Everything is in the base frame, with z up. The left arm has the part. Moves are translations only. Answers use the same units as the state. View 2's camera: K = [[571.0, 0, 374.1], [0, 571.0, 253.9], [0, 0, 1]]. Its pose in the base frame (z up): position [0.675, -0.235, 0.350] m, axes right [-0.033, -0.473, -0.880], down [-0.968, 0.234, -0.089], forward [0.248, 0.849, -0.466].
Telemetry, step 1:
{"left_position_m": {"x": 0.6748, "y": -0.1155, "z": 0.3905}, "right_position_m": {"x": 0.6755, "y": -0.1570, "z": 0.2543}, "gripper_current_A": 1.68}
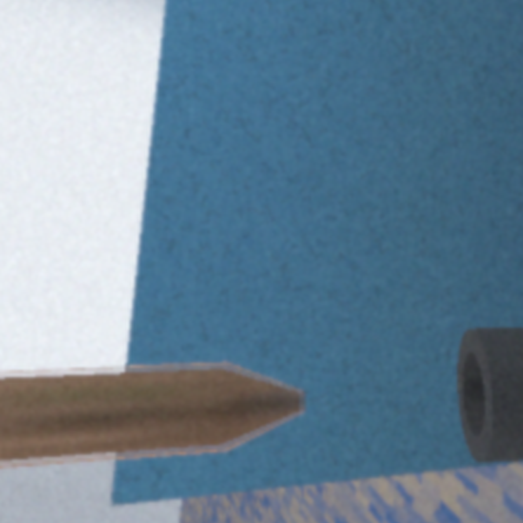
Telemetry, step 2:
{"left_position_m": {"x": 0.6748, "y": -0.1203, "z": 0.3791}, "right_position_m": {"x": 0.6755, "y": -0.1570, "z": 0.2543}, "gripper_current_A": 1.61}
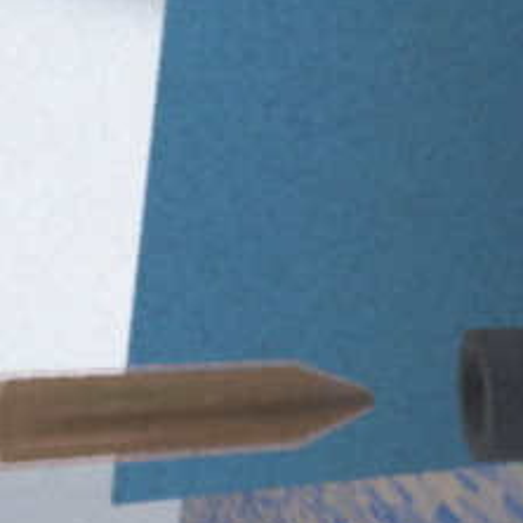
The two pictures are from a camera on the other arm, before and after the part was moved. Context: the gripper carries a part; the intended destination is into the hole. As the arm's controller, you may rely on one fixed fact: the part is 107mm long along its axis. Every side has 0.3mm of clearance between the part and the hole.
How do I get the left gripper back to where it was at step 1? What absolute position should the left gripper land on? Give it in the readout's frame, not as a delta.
{"x": 0.6748, "y": -0.1155, "z": 0.3905}
